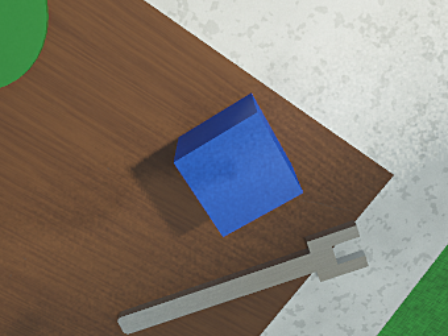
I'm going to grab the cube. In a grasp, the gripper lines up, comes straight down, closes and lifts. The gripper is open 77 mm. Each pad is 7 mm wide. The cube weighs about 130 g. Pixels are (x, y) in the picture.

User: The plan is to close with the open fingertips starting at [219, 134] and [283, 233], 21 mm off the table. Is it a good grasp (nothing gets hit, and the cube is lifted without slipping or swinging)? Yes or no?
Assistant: No
